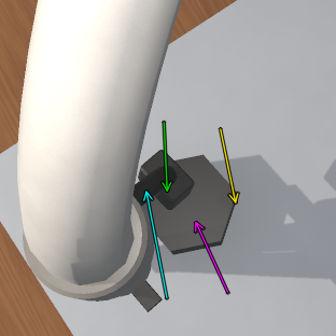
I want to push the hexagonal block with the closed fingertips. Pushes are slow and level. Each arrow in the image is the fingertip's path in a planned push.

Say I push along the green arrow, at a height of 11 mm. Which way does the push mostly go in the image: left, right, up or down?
down

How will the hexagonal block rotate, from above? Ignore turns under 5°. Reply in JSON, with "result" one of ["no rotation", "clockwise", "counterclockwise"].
{"result": "counterclockwise"}
